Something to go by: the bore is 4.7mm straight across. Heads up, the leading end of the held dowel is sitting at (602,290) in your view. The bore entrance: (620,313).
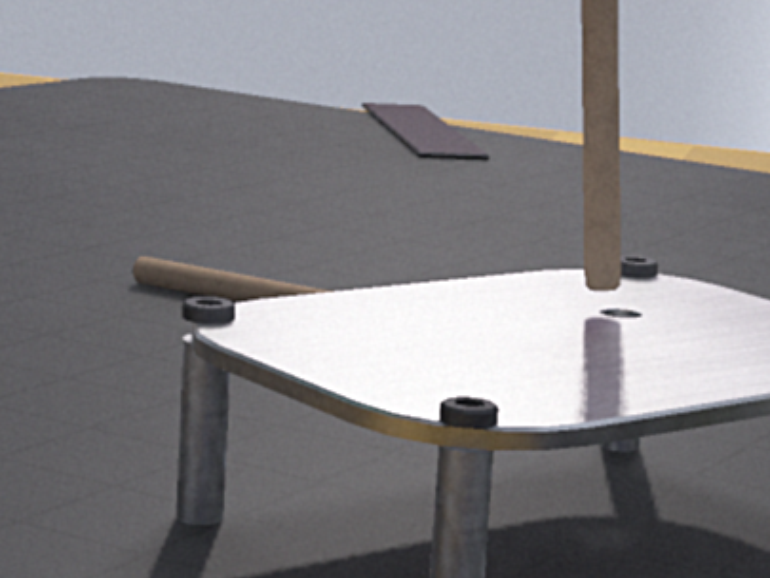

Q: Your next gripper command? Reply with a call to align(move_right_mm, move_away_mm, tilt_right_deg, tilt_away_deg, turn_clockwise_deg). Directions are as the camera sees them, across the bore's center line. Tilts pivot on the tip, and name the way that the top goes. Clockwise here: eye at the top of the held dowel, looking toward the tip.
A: align(2.2, 0.5, 5, -8, 0)
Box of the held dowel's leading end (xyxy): [589, 289, 615, 291]
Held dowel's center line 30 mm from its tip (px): (599,16)
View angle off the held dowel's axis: 86°
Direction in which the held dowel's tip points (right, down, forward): [0.01, 1.00, 0.10]
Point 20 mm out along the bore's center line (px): (636,134)
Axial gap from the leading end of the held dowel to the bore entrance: 3 mm
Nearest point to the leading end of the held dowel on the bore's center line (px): (622,291)
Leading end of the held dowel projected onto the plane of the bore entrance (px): (600,312)
